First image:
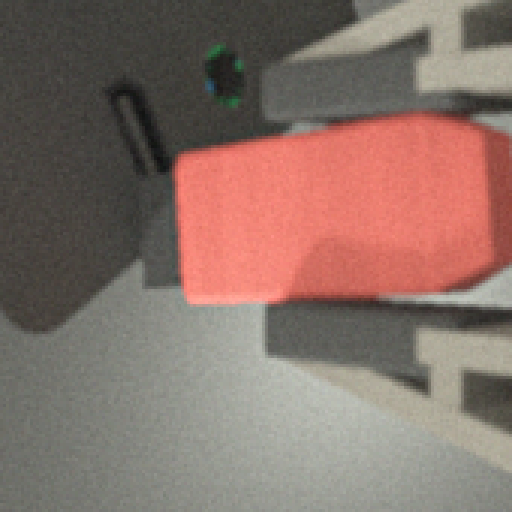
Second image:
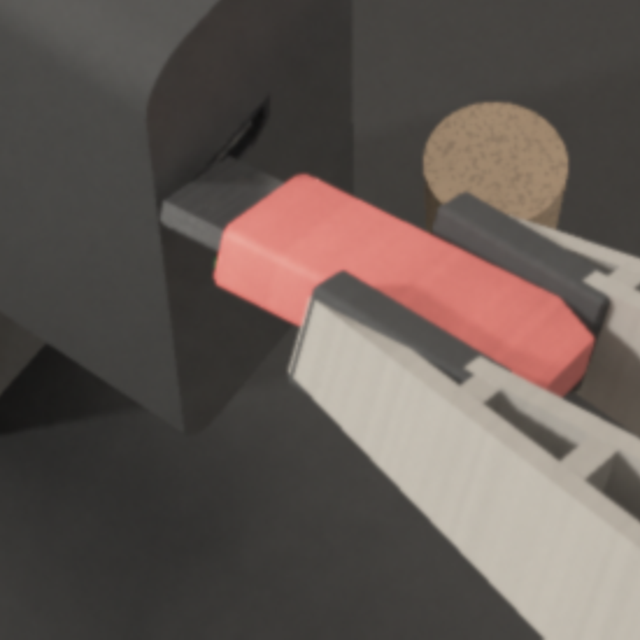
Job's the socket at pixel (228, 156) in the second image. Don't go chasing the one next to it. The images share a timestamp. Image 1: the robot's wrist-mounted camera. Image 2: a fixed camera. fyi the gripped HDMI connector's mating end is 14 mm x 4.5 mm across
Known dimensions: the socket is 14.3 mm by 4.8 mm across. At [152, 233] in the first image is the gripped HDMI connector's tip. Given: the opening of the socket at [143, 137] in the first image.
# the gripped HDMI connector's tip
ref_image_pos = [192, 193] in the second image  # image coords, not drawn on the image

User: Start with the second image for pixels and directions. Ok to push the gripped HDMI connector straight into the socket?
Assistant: No. Swing the gripped HDMI connector's tail end 5° down in the image, pivoting on its leading end. Roll it 29° counterclockwise, as seen from its tail end. Move the gripped HDMI connector 5.9 mm up in the image and 11.5 mm farther from the camera. Then slide it straight in.
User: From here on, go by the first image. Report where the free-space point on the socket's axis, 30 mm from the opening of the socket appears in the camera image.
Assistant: [337, 110]
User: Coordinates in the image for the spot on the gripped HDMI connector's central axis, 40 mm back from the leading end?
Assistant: [418, 205]
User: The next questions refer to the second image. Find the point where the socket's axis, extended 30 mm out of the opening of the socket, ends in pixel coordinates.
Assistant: [433, 284]
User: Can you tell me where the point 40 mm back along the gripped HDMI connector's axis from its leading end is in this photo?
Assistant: [493, 343]
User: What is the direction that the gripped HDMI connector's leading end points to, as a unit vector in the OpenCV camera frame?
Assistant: [-0.86, -0.40, 0.32]
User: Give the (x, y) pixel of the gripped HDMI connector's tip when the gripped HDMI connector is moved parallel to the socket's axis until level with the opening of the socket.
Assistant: [172, 180]
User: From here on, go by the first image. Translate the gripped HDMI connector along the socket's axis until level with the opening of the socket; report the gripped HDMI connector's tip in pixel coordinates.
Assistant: [135, 234]
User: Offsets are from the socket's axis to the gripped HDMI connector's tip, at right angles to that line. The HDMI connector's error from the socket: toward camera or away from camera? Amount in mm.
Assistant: Toward camera, 3.2 mm.
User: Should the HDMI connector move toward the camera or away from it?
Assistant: away
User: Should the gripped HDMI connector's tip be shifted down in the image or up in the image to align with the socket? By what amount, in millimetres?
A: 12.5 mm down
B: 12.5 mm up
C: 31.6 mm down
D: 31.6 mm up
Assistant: B
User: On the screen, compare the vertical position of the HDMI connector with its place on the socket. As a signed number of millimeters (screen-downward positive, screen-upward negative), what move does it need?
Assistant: -12.5 mm
